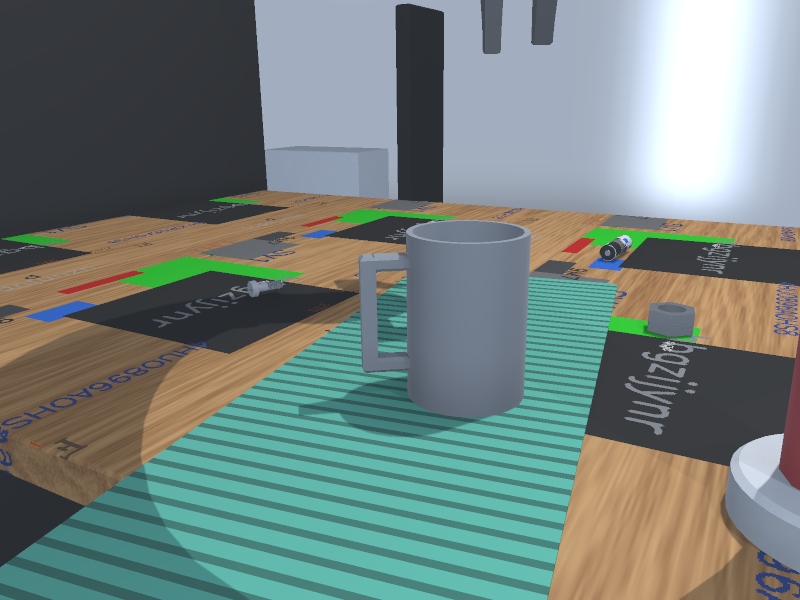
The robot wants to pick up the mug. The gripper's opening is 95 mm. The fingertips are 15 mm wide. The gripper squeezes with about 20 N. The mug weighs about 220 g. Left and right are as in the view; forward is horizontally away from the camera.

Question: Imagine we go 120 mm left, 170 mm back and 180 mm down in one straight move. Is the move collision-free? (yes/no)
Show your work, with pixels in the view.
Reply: Path of the gripper's tip: (514, 49) to (357, 339)
Height above the table: 210 mm to 30 mm
After 168 mm, a finger hits the mug at (459, 221).
Answer: no
